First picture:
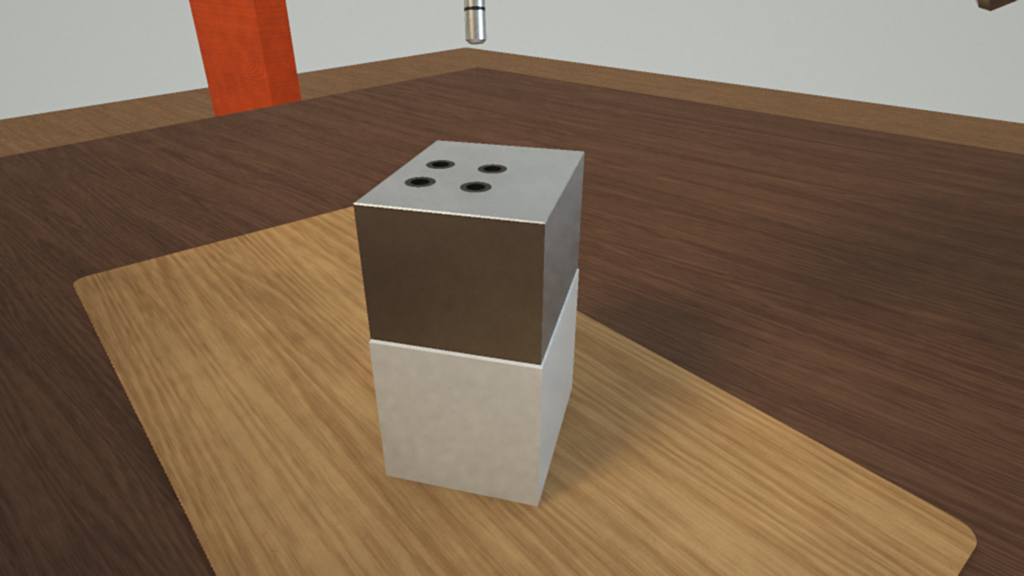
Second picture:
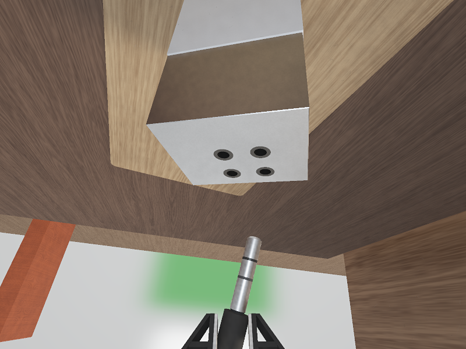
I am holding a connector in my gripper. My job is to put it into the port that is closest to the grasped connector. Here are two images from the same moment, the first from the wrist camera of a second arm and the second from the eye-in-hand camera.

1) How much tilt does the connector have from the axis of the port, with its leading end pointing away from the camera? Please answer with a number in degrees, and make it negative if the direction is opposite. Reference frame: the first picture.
-14
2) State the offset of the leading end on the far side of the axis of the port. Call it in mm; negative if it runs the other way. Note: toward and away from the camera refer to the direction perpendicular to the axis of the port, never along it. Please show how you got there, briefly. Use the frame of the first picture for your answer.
The first picture: leading end at (476, 43), port at (475, 187)
The second picture: leading end at (255, 237), port at (260, 152)
Let g be the gap along the axis, d the offset away from the first picture's camera, and s the offset to the right in the first picture
s ≈ 1.3 mm
In the first picture it looks 43.1 mm out along the axis: 0.94 g + 0.34 d = 43.1
In the second picture it looks -1.1 mm across the axis (right is positive): -0.89 d - 0.45 s = -1.1
Solving: g = 45.6 mm, d = 0.6 mm
So: 0.6
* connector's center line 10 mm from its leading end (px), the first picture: (474, 7)
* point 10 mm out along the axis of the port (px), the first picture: (475, 158)
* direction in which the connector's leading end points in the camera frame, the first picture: [0.03, 0.96, 0.26]
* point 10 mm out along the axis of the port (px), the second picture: (259, 168)
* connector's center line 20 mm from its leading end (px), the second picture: (243, 286)
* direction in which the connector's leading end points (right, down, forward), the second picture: [0.27, -0.90, 0.35]
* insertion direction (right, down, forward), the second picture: [0.08, -0.87, 0.49]
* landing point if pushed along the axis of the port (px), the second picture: (258, 151)
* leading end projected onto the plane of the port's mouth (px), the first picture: (479, 186)
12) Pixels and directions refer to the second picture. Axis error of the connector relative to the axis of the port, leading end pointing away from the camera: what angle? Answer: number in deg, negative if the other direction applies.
-7
